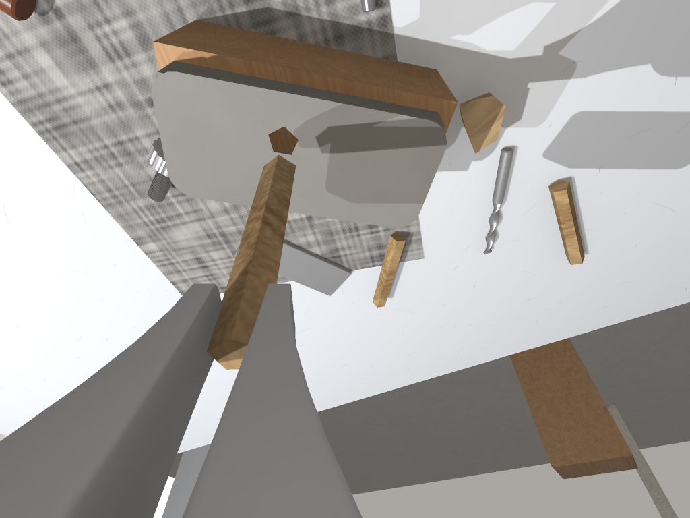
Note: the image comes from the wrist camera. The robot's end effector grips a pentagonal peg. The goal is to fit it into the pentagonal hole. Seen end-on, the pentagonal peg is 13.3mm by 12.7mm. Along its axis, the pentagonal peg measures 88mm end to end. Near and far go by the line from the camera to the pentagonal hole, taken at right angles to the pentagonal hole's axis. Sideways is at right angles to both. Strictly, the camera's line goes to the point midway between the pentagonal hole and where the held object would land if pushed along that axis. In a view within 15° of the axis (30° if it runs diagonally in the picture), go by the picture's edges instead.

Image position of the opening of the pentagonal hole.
(283, 141)
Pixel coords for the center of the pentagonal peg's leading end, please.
(280, 170)
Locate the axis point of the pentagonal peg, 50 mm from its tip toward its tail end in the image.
(262, 248)
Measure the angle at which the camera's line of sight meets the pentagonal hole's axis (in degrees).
26.4 deg
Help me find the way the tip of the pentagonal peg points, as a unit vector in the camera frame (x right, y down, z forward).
[-0.03, -0.68, 0.73]
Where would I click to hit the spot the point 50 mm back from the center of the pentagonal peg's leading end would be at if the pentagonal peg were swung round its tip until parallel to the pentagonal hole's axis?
(256, 249)
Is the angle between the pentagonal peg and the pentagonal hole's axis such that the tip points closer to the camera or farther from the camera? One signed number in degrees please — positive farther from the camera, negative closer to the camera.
1.4
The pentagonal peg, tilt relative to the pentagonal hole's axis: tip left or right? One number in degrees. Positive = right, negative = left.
-2.1
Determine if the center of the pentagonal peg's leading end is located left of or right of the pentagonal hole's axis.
right
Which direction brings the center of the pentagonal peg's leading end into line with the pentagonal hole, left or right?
left
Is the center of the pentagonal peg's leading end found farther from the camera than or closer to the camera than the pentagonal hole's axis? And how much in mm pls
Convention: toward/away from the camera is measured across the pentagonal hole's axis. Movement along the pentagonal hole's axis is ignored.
farther, 0.6 mm
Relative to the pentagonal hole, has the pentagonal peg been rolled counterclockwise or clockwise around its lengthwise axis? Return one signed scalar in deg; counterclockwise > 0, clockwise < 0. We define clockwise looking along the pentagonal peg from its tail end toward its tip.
10.2
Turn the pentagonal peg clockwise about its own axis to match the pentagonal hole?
yes
